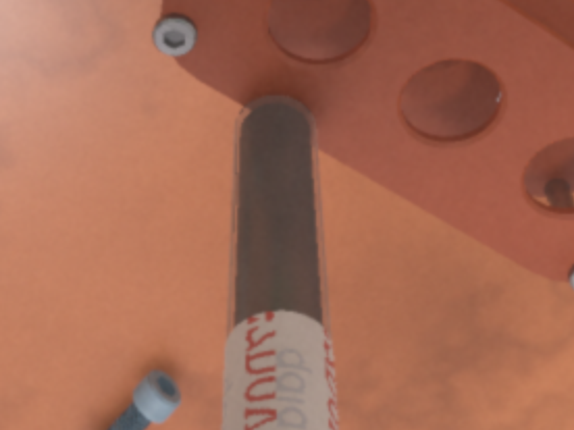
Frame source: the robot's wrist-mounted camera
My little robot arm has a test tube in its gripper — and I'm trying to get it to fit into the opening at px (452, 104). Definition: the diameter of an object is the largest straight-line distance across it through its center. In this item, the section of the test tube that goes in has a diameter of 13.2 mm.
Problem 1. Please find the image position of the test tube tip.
(275, 125)
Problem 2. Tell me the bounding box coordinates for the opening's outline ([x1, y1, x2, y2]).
[401, 61, 502, 145]
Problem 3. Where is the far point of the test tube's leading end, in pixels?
(280, 154)
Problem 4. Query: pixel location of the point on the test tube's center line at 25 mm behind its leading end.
(276, 237)
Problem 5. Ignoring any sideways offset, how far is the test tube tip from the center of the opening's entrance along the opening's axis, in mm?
1.5 mm
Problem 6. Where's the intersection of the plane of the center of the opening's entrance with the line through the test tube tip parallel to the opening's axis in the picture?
(274, 119)
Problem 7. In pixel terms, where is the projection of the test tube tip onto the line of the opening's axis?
(453, 109)
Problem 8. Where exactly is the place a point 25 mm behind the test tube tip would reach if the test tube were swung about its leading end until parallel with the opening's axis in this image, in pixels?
(276, 237)
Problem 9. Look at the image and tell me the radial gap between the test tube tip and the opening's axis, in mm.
28.6 mm
